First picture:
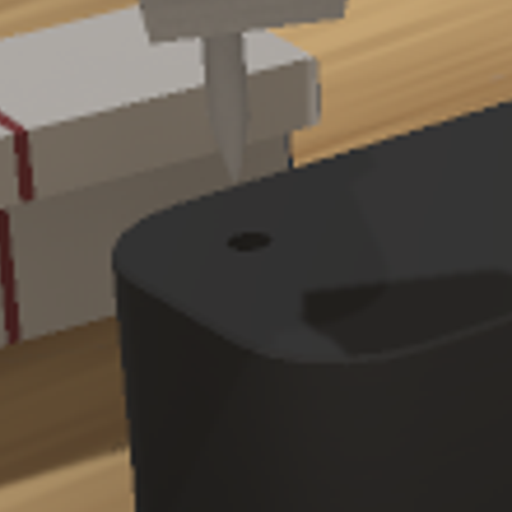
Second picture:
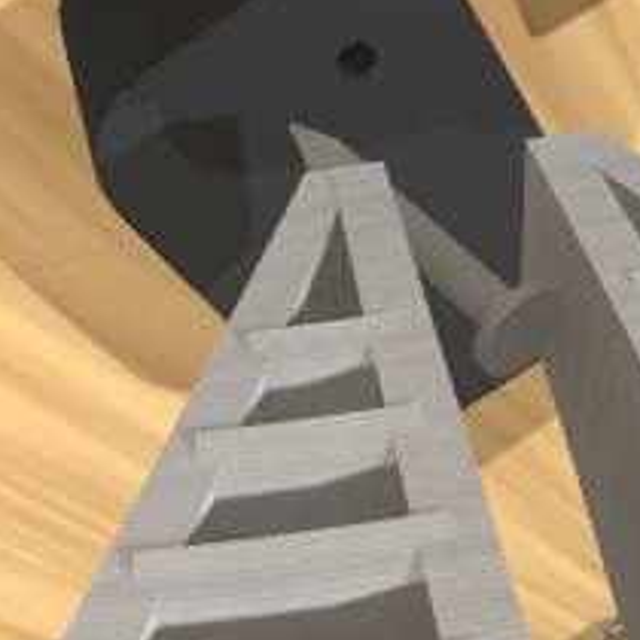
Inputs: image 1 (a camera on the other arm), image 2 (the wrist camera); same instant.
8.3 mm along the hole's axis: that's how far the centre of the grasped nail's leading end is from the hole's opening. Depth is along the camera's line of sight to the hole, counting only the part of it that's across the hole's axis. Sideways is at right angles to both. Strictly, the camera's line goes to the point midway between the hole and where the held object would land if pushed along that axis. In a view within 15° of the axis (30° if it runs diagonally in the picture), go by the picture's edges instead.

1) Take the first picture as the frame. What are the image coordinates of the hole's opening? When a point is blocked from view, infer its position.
[248, 241]
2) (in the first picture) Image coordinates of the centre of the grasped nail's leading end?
[235, 180]
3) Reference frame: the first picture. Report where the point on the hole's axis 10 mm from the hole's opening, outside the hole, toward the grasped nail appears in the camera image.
[239, 118]
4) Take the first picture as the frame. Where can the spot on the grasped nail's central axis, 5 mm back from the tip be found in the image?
[228, 112]
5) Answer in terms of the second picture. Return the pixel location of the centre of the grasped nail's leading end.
[291, 125]
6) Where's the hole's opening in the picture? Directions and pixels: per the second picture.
[356, 60]
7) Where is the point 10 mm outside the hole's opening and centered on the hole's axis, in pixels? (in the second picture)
[399, 128]
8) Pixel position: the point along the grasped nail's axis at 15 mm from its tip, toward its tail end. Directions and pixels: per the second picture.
[414, 236]
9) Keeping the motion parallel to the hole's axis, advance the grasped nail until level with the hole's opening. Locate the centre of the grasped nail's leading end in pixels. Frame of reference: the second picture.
[262, 67]
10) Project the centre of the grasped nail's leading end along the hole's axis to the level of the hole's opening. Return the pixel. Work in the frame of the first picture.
[243, 285]
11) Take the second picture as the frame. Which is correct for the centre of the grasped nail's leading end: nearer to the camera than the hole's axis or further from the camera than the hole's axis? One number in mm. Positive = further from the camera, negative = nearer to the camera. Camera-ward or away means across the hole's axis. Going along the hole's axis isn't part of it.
-4.1
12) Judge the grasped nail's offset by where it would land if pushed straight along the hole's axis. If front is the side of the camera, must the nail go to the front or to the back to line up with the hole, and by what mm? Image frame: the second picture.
To the back, 4.1 mm.
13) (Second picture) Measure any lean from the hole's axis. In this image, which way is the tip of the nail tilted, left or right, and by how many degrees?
Left, 15 degrees
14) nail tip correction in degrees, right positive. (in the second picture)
15
